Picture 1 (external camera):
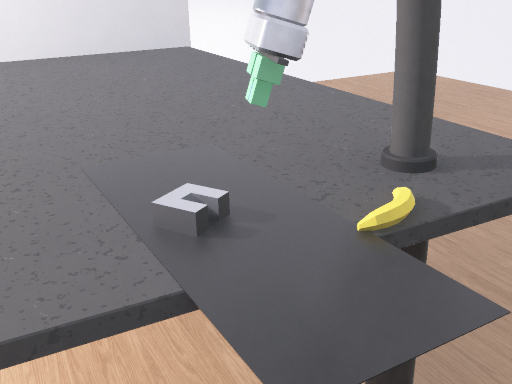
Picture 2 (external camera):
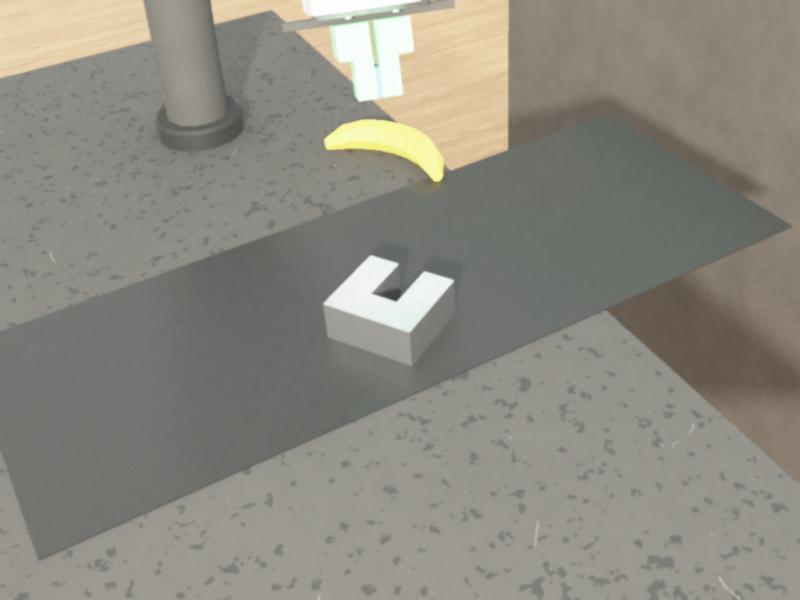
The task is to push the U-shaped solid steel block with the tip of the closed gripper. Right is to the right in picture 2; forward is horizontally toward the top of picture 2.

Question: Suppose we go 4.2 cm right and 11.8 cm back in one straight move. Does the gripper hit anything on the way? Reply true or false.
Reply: false
